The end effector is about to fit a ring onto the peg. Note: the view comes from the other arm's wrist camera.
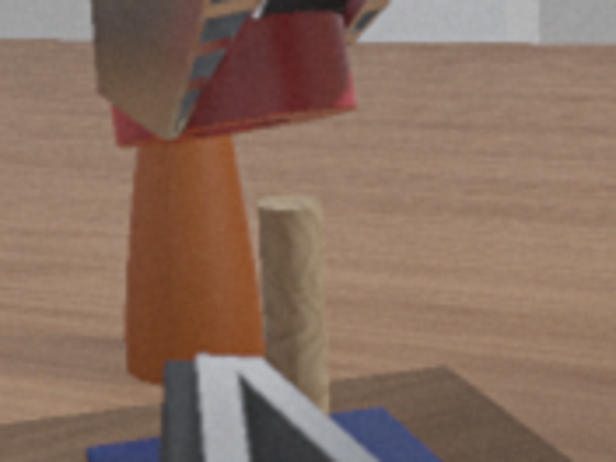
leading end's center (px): (236, 128)
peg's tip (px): (289, 202)
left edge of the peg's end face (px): (257, 203)
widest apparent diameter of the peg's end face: 64 px
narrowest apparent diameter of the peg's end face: 15 px
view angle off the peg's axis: 77°
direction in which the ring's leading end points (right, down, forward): [0.16, 0.98, -0.14]
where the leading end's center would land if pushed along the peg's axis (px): (240, 210)
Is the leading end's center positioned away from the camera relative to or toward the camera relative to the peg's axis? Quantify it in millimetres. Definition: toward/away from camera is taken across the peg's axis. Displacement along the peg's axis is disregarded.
Hard to tell from this view: probably between 13.0 mm toward and 1.0 mm toward. A closer look or another angle would help.
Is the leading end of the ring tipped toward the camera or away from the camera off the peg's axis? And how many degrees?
toward, 13°
